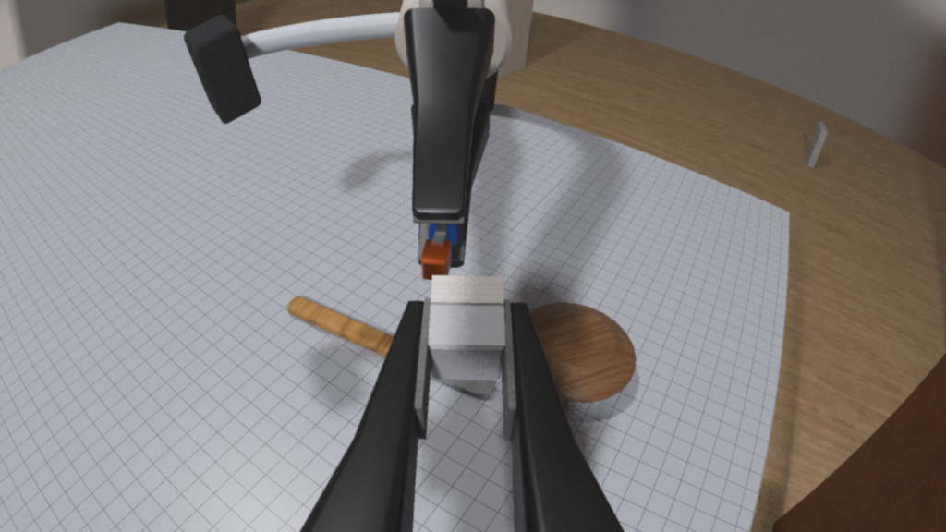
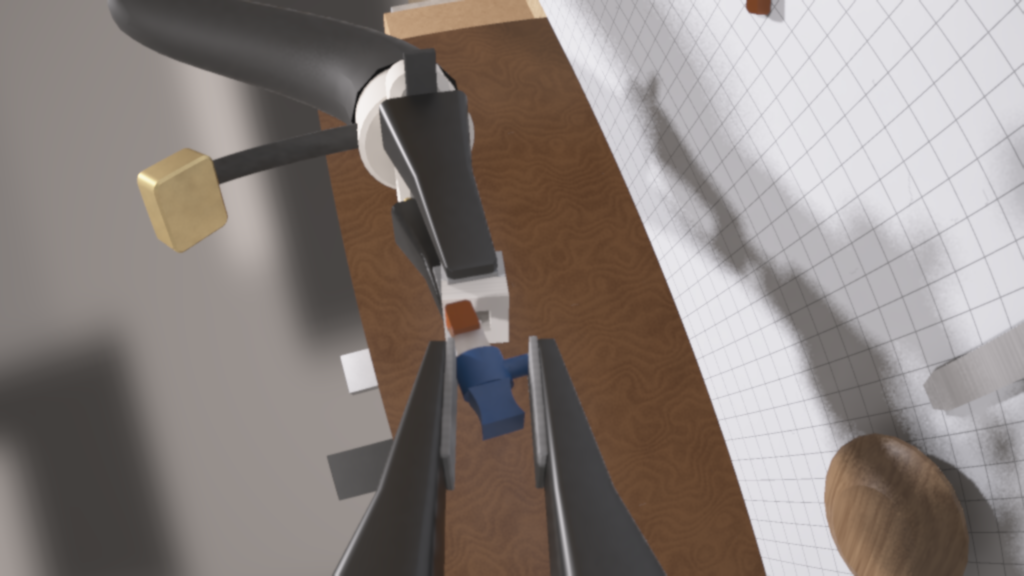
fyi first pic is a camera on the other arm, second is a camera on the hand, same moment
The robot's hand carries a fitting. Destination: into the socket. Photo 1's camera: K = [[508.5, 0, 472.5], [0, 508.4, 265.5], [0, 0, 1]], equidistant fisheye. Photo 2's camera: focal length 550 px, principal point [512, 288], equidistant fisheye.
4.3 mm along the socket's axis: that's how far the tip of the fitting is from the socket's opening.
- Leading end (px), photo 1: [433, 272]
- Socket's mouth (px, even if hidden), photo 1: [467, 296]
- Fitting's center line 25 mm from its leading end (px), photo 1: [444, 227]
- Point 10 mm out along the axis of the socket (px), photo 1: [467, 270]
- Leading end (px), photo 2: [456, 308]
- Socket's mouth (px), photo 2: [476, 321]
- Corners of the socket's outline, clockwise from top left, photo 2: [461, 312], [490, 310], [491, 331], [462, 333]
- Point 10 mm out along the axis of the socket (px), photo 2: [478, 344]
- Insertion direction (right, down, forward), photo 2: [-0.11, -0.65, 0.75]
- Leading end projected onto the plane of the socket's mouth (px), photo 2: [455, 298]
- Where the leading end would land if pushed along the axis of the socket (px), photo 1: [432, 284]
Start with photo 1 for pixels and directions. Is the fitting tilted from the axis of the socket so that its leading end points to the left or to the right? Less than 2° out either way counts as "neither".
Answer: Left
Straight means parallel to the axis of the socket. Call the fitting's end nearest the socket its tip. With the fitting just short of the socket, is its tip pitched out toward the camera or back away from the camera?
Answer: Out toward the camera
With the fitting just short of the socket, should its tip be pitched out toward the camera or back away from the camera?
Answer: Back away from the camera
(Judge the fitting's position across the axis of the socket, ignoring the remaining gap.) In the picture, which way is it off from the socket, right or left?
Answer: left
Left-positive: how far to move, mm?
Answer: -10.8 mm
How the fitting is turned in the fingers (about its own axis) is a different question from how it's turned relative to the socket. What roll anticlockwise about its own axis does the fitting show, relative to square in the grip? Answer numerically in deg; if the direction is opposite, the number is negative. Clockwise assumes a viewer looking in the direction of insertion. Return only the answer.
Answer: -1
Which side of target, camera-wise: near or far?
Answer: Near.
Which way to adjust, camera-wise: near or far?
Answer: Far.
